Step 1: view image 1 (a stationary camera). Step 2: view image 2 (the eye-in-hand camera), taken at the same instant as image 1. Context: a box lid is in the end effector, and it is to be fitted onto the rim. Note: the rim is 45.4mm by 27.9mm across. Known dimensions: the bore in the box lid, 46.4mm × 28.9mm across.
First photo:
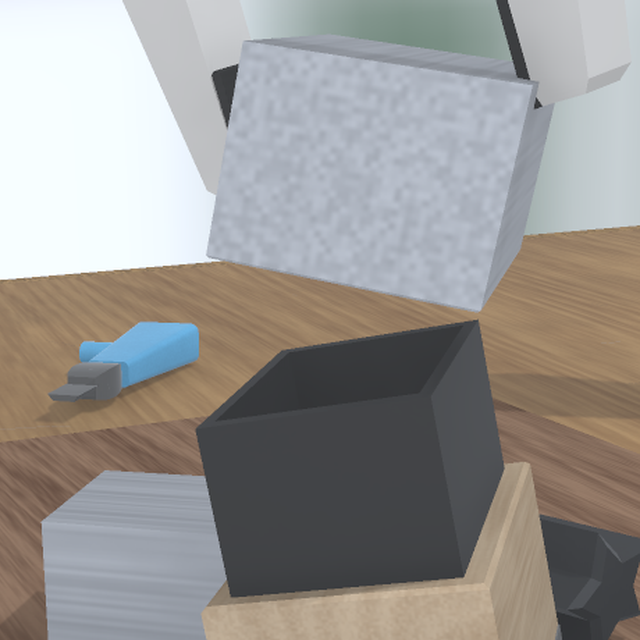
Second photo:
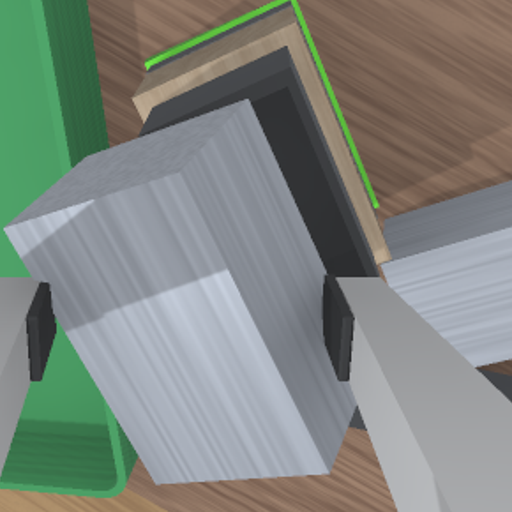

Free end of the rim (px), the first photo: (346, 370)
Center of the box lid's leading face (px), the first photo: (375, 254)
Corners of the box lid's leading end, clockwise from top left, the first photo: (205, 257), (296, 209), (519, 251), (480, 313)
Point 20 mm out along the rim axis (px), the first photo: (317, 218)
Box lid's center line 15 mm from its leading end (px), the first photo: (400, 134)
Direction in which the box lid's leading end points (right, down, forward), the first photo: [-0.13, 0.94, 0.31]
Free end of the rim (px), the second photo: (266, 219)
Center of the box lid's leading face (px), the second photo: (228, 262)
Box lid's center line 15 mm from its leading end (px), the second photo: (192, 313)
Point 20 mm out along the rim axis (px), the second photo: (267, 264)
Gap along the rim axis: 14 mm
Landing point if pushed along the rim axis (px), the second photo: (231, 230)
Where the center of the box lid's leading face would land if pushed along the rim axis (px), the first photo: (396, 363)
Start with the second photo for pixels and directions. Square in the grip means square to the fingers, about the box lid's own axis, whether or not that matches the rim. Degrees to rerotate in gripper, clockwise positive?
+29°
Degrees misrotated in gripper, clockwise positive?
-29°
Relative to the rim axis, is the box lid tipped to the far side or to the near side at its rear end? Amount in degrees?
10 deg to the far side
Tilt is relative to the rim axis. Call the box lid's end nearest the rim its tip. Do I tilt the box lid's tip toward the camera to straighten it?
No.
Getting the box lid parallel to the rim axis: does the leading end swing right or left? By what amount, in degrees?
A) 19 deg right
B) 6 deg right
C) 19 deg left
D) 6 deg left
C
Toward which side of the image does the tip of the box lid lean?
Right
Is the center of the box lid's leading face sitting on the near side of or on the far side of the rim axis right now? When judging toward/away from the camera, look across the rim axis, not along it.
Far side
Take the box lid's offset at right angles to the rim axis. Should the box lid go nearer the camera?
Yes
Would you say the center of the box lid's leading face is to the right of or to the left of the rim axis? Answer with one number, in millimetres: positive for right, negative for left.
-6
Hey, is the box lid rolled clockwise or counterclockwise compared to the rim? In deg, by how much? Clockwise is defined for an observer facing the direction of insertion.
0 deg
